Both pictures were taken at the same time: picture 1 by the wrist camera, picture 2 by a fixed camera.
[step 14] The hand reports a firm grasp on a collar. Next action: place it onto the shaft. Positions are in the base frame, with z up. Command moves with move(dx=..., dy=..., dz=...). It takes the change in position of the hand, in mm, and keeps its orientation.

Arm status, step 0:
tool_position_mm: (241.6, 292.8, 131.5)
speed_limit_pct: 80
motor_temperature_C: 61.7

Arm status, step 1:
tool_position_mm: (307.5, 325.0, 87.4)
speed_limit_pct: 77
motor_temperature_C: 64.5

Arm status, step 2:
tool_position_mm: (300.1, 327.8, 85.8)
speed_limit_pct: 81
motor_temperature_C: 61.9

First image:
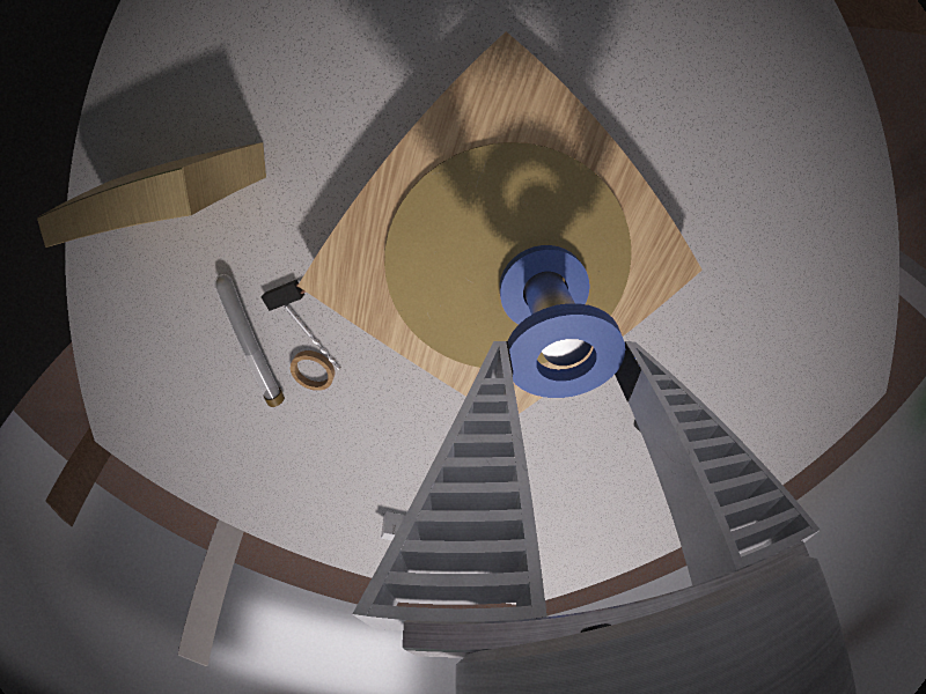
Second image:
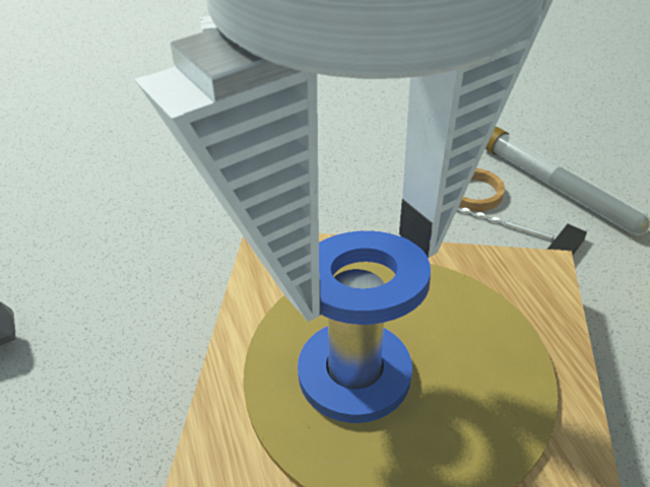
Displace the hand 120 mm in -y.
move(dx=0.0, dy=-120.0, dz=0.0)

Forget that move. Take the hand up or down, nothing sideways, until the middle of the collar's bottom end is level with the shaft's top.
move(dx=0.0, dy=0.0, dz=-3.4)

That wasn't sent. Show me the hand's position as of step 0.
(241.6, 292.8, 131.5)
